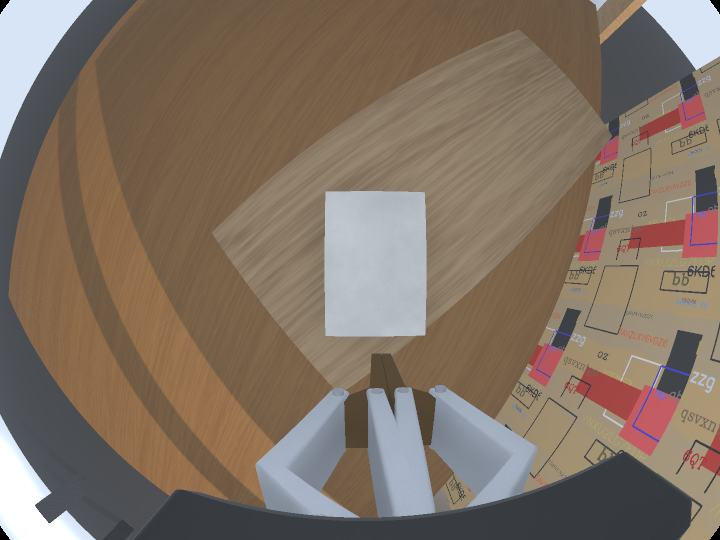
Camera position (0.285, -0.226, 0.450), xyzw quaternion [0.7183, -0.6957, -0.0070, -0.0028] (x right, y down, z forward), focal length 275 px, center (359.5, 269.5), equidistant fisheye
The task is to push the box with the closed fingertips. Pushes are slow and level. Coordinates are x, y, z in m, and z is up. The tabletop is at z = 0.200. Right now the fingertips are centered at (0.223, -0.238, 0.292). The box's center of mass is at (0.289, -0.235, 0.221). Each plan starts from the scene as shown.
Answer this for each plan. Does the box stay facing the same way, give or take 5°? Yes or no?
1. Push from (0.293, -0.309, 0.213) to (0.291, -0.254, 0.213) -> Yes
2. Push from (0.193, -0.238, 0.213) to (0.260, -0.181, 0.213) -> No
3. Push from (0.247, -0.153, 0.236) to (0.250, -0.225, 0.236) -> No
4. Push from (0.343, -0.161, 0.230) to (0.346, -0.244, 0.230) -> No
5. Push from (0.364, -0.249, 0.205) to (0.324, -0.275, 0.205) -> No
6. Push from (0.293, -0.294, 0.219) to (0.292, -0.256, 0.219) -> Yes
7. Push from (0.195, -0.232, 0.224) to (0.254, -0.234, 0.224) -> Yes
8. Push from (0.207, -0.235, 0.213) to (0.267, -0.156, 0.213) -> No
